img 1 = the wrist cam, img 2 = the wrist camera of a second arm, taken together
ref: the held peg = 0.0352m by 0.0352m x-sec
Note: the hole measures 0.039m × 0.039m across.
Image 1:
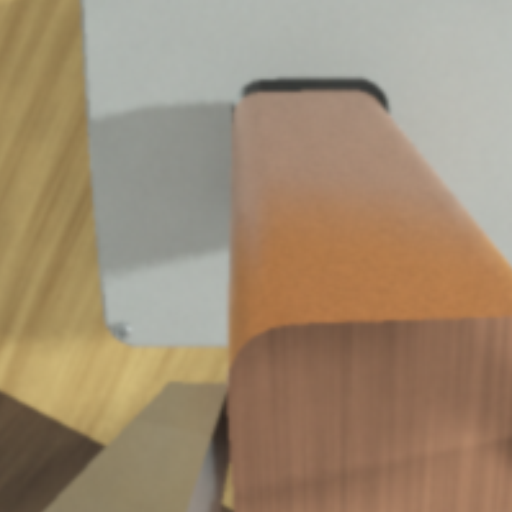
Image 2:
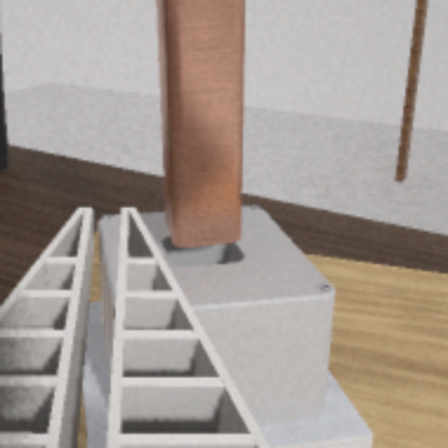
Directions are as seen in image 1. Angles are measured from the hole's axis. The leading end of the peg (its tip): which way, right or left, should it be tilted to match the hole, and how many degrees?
Right, 7°
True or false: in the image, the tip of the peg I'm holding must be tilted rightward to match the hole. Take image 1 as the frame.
True
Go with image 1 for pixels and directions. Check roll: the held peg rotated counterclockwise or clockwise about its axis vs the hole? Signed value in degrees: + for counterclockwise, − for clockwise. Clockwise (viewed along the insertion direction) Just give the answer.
-1
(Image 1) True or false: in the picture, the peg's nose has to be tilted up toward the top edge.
False
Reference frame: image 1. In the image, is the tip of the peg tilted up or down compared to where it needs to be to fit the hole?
up
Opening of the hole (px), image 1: (311, 155)
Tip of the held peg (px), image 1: (308, 164)
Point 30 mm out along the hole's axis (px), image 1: (302, 178)
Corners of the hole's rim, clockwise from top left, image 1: (229, 79), (389, 77), (390, 231), (235, 232)
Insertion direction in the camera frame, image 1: [0.04, -0.35, 0.93]
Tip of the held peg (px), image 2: (202, 227)
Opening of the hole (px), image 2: (202, 248)
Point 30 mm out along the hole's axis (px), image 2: (203, 194)
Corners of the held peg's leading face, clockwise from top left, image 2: (163, 214), (226, 207), (244, 241), (174, 249)
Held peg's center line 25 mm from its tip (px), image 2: (201, 184)
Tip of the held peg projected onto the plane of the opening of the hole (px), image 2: (201, 248)
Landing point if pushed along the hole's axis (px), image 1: (311, 156)
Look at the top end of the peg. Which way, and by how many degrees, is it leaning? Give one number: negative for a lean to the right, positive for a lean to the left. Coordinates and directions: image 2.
+2°
